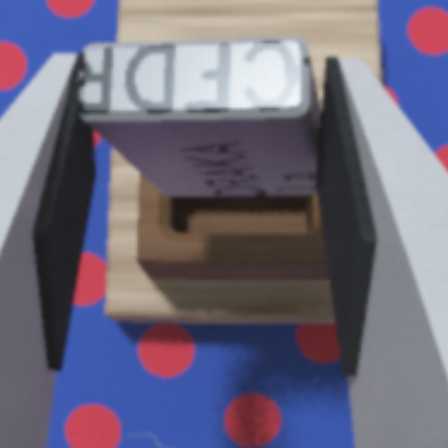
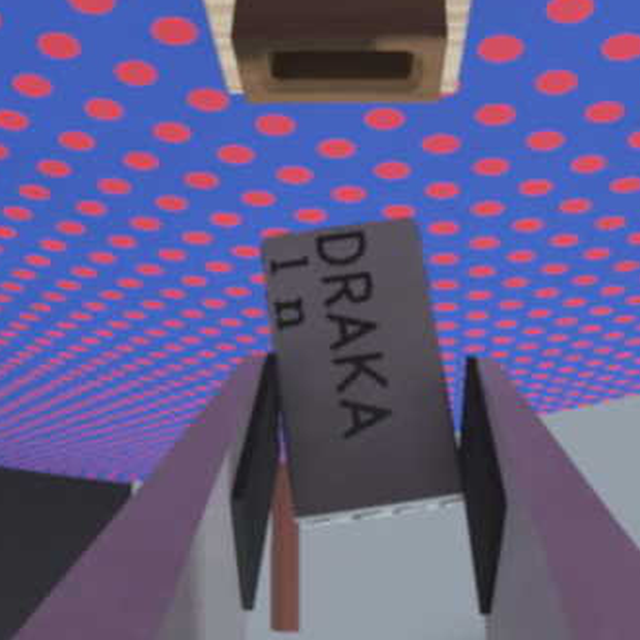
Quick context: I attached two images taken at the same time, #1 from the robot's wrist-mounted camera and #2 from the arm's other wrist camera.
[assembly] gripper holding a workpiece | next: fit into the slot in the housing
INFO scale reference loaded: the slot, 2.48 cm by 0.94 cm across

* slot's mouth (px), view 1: (241, 205)
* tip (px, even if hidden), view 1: (243, 167)
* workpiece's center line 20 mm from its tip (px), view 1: (223, 133)
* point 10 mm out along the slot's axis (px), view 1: (242, 194)
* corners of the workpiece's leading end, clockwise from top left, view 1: (167, 146), (321, 142), (322, 189), (166, 191)
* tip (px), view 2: (338, 234)
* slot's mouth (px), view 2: (340, 72)
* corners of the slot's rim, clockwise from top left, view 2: (265, 57), (414, 57), (411, 88), (271, 88)
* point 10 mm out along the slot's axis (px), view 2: (339, 122)
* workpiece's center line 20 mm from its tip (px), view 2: (357, 359)
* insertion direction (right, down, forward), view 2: [0.00, -0.94, 0.35]
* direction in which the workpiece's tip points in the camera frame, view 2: [-0.15, -0.93, 0.34]
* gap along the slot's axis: 30 mm
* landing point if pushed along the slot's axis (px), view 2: (341, 73)
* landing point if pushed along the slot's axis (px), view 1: (240, 205)

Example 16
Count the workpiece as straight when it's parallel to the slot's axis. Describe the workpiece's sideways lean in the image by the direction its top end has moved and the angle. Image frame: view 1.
Left, 8°

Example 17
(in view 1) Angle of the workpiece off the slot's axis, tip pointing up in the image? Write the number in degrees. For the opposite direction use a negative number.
0

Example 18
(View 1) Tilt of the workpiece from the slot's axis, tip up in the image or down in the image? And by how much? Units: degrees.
0 degrees

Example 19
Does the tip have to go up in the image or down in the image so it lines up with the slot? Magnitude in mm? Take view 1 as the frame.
0 mm

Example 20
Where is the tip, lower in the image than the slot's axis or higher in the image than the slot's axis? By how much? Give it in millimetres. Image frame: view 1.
0 mm
